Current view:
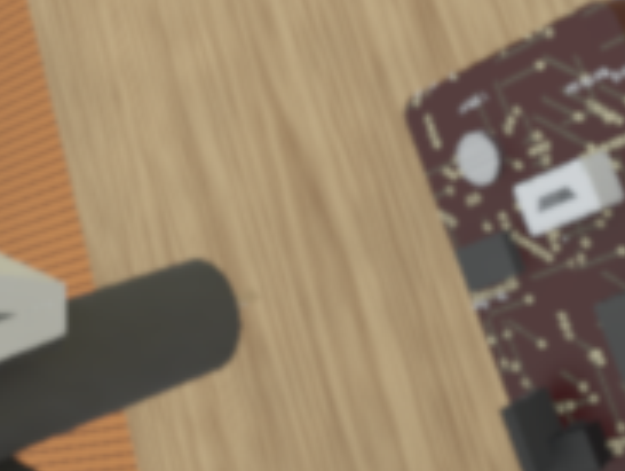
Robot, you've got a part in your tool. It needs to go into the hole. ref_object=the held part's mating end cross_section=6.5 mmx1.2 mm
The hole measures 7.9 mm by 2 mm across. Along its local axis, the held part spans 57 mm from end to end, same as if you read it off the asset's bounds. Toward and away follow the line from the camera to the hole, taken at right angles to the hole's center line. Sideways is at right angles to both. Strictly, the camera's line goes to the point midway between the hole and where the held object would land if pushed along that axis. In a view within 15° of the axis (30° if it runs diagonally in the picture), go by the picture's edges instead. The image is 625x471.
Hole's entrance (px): (555, 198)
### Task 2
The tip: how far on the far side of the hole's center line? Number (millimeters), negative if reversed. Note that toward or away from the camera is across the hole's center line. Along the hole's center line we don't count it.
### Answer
3.6
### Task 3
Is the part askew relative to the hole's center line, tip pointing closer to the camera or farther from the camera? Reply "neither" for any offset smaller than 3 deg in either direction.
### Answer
neither
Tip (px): (241, 300)
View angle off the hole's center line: 38 deg
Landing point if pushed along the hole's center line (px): (532, 195)
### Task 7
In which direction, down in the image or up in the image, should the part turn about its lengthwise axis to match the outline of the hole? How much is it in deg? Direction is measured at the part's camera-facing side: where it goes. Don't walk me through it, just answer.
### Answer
0 deg
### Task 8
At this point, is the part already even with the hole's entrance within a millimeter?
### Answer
No
